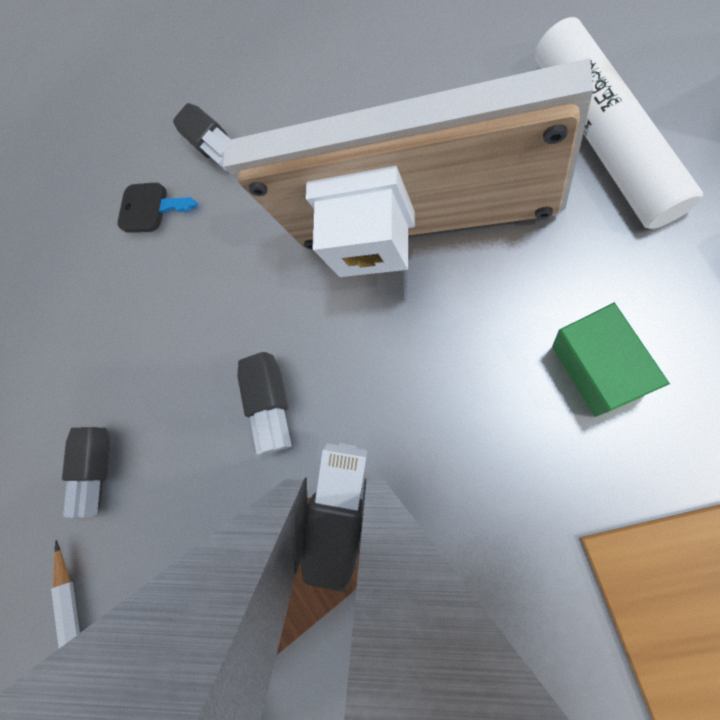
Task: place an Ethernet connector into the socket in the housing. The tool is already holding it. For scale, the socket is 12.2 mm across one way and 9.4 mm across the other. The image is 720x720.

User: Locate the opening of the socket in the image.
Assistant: (362, 260)
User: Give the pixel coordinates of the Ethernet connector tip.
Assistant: (345, 450)
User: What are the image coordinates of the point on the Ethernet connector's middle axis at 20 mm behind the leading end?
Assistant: (335, 519)
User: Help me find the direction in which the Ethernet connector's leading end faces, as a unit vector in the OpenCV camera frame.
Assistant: [0.15, -0.98, -0.13]
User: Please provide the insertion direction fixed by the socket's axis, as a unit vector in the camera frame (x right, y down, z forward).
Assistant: [0.02, -0.98, 0.19]
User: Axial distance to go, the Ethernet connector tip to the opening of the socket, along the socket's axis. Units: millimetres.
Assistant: 59.3 mm
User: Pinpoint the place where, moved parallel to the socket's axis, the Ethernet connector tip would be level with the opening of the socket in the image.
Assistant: (348, 245)
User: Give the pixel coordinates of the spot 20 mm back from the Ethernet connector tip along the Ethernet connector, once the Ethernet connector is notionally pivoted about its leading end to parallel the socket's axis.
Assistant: (344, 527)
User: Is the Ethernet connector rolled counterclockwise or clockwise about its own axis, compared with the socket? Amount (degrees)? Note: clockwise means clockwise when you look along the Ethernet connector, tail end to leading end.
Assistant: 14.6° clockwise
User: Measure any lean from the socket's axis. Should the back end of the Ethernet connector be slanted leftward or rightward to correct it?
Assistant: It should be slanted rightward.
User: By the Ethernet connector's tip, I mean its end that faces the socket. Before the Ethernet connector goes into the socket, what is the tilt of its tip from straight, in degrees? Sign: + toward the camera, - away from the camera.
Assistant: +18.4°
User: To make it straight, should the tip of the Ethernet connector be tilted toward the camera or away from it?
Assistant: The tip should be tilted 18.4° away from the camera.
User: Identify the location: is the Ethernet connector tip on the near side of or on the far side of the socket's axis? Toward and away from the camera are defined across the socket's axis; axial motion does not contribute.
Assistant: Near side
